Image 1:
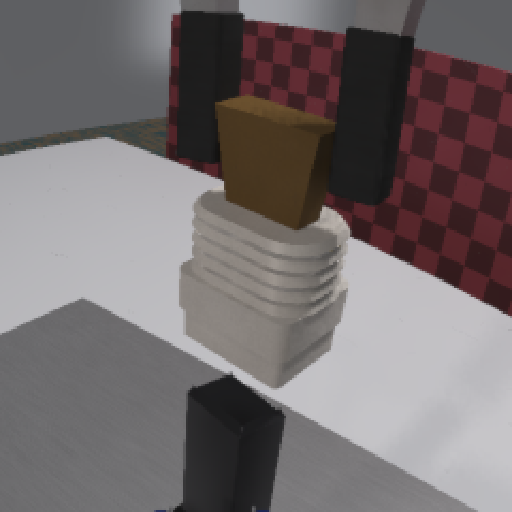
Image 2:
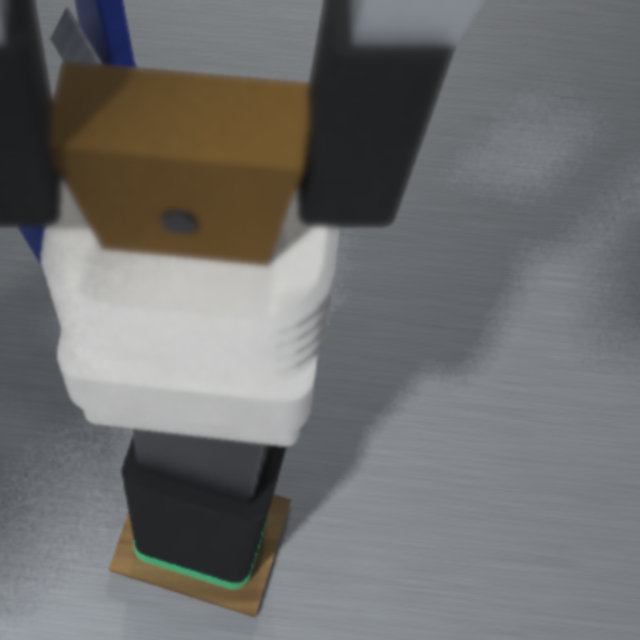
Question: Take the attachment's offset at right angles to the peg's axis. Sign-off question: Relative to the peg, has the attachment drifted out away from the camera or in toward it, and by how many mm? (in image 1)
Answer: Out away from the camera, 3.4 mm
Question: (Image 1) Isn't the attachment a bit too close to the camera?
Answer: No
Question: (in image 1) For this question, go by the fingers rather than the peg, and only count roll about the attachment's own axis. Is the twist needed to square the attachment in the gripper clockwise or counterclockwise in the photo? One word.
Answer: counterclockwise
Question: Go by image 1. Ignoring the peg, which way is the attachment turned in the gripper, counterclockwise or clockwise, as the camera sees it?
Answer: It's turned clockwise in the gripper.
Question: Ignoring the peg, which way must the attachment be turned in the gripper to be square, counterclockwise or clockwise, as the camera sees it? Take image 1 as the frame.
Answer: It must be turned counterclockwise in the gripper.
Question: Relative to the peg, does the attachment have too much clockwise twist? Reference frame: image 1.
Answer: No.
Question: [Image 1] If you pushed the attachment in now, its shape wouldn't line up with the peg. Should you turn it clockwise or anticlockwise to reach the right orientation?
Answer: Turn it clockwise.
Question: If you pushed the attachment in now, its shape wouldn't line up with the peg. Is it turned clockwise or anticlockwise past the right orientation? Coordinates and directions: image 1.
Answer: It's turned anticlockwise past it.
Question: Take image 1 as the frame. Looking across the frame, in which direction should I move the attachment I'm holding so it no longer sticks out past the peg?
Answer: To the left.
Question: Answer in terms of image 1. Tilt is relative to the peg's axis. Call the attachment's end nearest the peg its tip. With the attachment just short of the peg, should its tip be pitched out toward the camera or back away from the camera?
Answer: Out toward the camera
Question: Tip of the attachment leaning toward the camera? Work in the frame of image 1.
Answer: No
